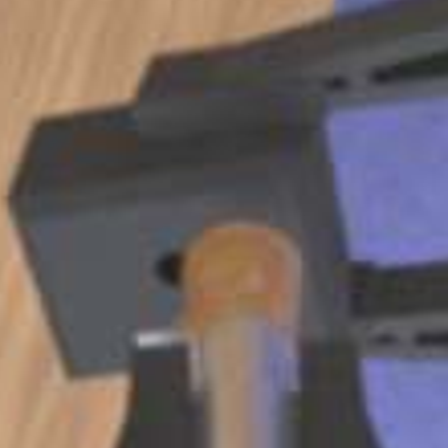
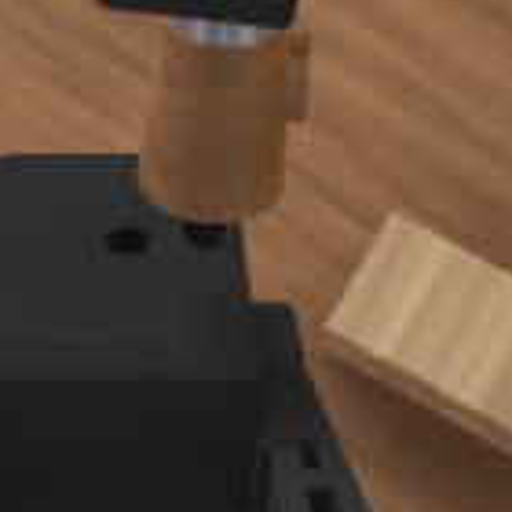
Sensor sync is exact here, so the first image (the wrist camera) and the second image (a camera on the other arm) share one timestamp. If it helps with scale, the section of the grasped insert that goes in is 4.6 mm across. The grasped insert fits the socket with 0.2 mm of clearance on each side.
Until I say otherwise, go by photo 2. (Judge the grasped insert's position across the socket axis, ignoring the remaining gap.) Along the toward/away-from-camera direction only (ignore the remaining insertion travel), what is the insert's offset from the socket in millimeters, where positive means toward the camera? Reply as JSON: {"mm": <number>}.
{"mm": 10}

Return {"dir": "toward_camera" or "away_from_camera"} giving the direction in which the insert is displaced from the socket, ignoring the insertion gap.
{"dir": "toward_camera"}

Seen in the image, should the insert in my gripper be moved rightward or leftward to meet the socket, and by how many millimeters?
Leftward, 8 mm

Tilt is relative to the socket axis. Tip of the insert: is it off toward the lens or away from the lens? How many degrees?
Away from the lens, 5°

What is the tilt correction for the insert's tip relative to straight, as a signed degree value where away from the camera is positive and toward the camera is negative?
-5°

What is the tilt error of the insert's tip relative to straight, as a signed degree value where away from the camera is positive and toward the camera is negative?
+5°
